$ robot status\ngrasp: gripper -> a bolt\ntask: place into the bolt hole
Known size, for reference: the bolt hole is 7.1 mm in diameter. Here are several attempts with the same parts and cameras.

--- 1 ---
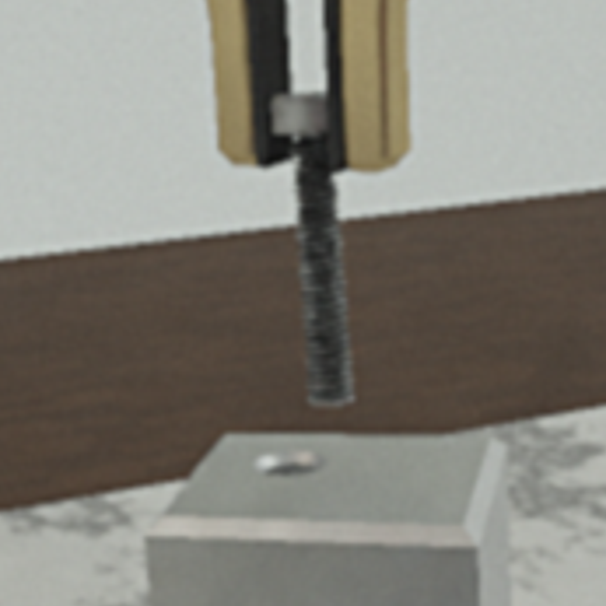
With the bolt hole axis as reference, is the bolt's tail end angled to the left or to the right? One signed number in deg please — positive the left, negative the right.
1
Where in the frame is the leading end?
(331, 400)

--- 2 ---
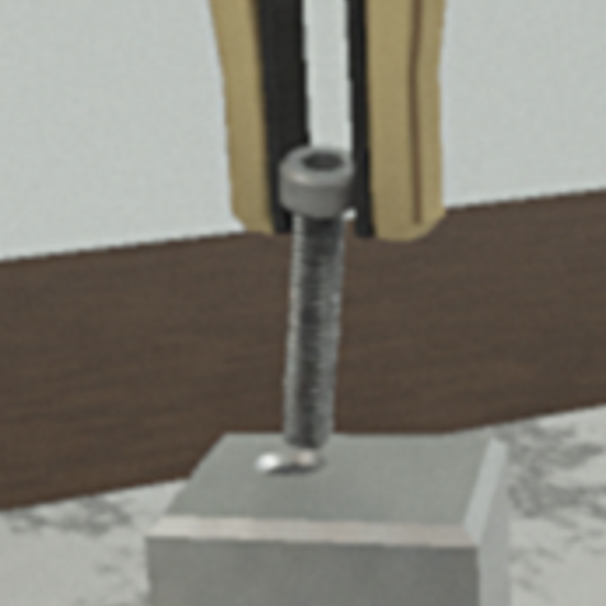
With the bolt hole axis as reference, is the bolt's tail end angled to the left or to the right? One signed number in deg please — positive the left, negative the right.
-5
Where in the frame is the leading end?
(306, 439)

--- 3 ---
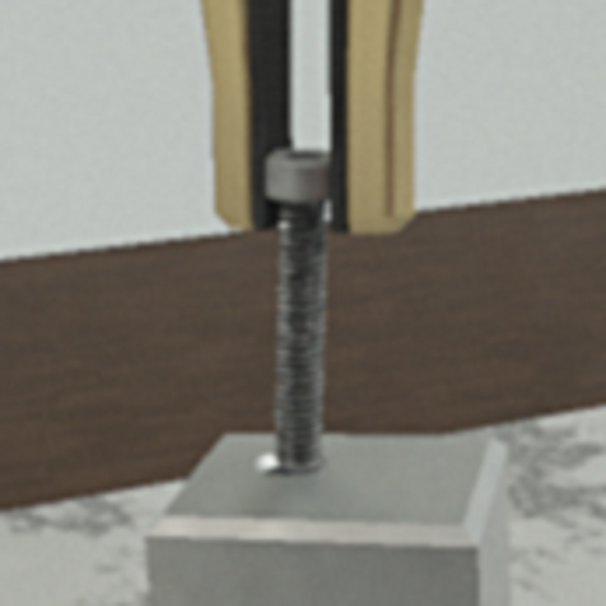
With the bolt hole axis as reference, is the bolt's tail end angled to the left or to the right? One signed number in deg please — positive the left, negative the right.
-5
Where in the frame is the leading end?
(297, 460)

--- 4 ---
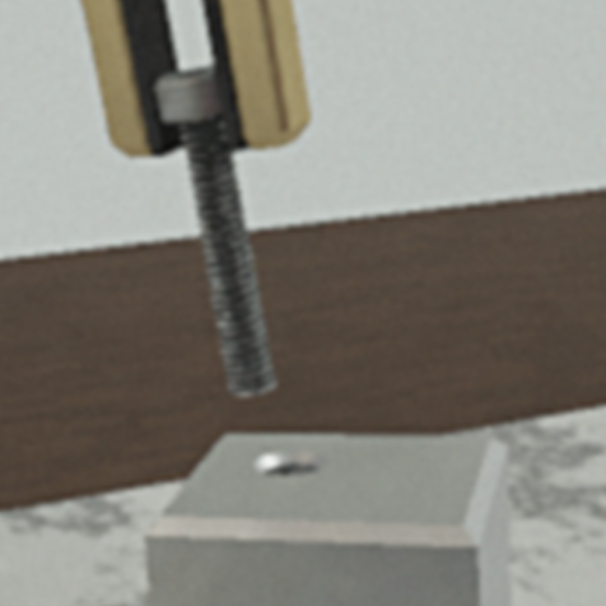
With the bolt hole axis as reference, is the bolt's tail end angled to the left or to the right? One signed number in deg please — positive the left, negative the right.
6
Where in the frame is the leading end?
(252, 388)

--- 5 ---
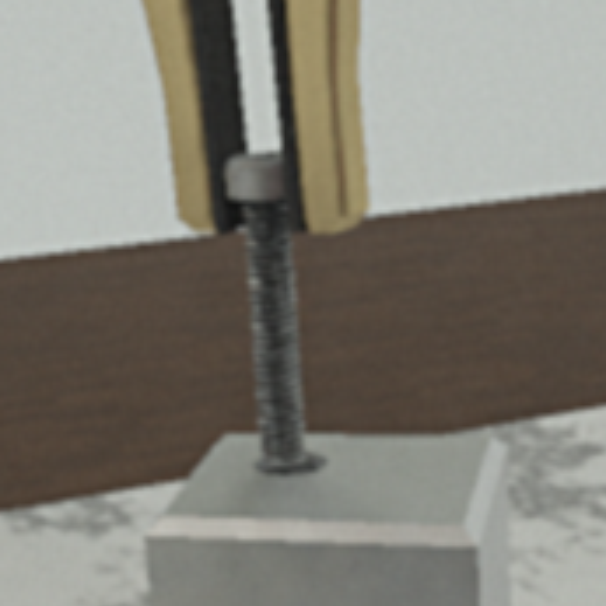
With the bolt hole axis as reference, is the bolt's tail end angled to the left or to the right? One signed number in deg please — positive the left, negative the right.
0
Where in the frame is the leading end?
(283, 459)

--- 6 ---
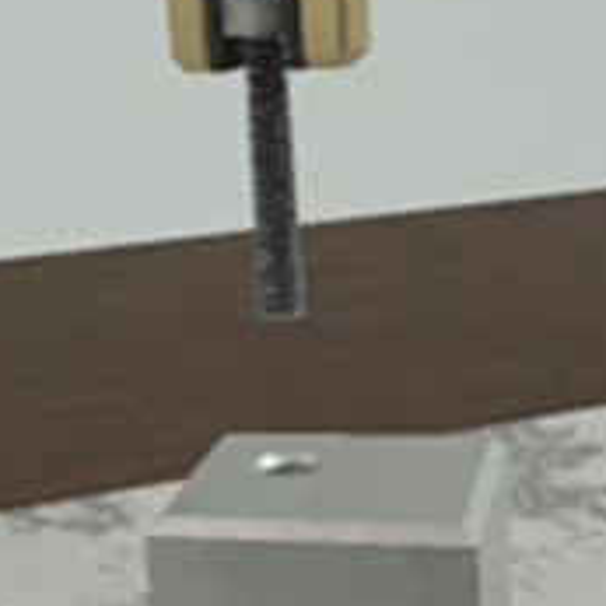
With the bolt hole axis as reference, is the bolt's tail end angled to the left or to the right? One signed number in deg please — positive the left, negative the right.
0
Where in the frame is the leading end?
(281, 313)

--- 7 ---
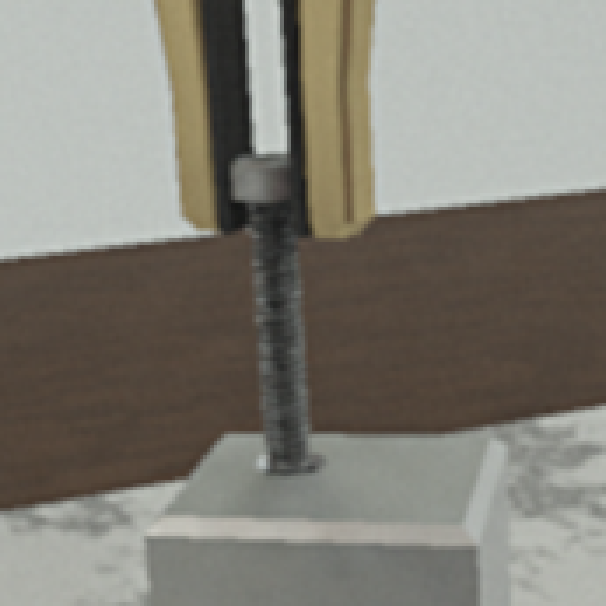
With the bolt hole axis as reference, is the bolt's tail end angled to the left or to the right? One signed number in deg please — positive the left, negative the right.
0
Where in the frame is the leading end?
(288, 463)

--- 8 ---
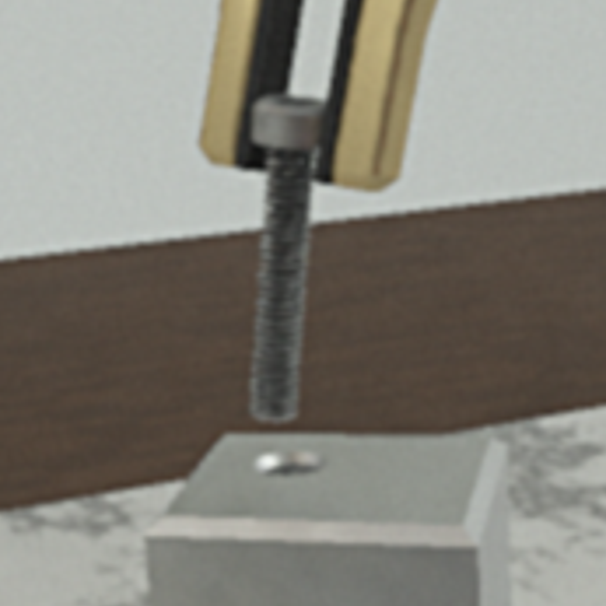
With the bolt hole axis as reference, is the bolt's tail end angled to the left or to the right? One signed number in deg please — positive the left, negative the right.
-7
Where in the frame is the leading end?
(272, 413)
